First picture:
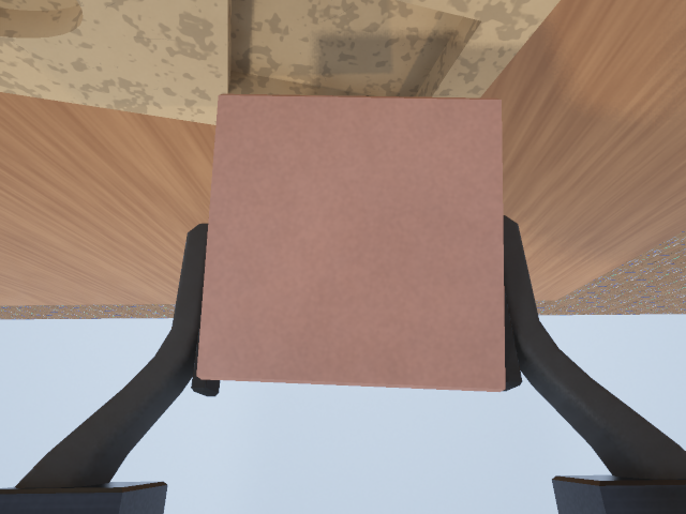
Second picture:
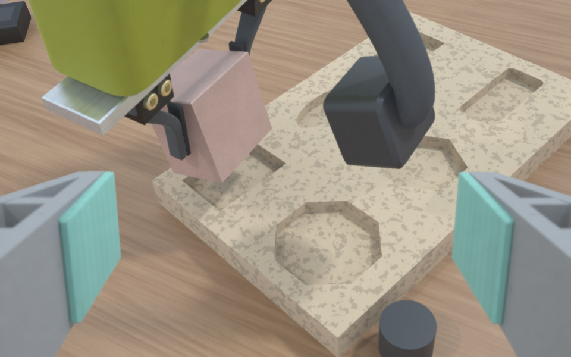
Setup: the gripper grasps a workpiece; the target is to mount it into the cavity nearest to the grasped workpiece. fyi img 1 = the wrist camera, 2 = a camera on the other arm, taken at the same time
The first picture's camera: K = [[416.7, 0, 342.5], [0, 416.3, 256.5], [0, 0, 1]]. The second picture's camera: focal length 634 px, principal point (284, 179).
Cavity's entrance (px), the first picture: (341, 62)
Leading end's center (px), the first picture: (358, 135)
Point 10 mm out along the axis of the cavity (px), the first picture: (341, 106)
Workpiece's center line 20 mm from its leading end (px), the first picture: (354, 249)
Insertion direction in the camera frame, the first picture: [0.00, -0.94, 0.33]
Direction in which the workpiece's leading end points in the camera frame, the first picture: [0.04, -0.99, 0.13]
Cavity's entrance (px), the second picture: (234, 171)
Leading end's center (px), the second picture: (223, 151)
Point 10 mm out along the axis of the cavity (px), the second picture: (230, 156)
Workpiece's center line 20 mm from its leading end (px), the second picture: (209, 114)
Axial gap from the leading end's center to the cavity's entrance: 15.4 mm
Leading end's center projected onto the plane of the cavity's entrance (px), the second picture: (228, 175)
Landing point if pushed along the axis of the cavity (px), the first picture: (357, 65)
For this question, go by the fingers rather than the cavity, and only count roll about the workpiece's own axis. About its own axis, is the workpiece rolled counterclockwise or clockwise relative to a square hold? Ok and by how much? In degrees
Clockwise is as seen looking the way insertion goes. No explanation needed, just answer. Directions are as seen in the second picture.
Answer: 1° counterclockwise
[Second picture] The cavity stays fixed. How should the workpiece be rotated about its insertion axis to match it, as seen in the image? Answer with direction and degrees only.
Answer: clockwise 16 degrees
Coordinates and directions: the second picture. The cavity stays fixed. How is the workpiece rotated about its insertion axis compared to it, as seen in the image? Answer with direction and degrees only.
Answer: counterclockwise 16 degrees
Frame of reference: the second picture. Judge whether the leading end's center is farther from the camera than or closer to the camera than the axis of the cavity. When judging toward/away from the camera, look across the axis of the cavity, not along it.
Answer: Closer
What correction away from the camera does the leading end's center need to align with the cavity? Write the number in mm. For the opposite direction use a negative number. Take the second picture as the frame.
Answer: 1.6
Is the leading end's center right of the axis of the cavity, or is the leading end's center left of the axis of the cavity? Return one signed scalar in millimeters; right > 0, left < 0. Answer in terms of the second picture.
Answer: -2.7
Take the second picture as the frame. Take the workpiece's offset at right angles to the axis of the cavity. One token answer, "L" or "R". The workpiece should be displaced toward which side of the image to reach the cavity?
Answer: R
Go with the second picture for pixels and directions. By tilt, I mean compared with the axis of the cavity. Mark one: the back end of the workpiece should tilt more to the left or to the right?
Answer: right
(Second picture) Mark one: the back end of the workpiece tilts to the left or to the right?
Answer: left
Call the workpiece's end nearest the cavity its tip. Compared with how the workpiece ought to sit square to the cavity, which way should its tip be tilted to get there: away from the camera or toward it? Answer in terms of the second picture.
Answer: Away from the camera
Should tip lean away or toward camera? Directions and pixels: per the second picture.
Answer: away
